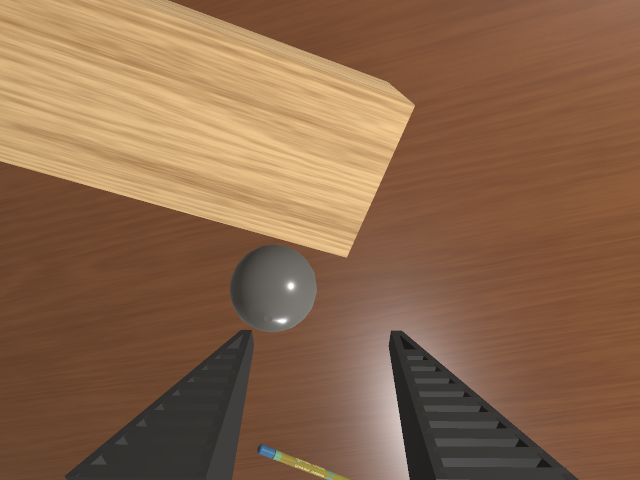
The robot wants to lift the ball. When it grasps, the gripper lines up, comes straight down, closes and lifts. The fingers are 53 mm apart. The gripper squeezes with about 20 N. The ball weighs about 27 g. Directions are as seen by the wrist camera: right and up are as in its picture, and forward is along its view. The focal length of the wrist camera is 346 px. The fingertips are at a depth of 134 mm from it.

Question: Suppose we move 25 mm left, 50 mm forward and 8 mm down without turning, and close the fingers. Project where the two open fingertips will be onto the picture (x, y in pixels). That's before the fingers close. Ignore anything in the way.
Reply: (224, 326) and (323, 326)

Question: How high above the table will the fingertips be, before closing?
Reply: 29 mm

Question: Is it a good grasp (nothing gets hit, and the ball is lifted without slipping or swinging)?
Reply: No.

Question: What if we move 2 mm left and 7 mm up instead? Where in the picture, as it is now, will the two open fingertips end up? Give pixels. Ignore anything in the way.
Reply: (247, 319) and (384, 320)

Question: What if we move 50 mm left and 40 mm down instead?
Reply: (124, 440) and (261, 441)

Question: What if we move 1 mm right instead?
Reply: (255, 337) and (392, 338)

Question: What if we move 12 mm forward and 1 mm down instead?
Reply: (258, 331) and (383, 332)

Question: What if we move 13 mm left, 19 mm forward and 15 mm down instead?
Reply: (232, 358) and (352, 359)

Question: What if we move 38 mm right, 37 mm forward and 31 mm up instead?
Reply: (343, 253) and (451, 253)

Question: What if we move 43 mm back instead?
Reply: (221, 383) and (422, 385)

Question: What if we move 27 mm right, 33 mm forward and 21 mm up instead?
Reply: (322, 276) and (432, 276)
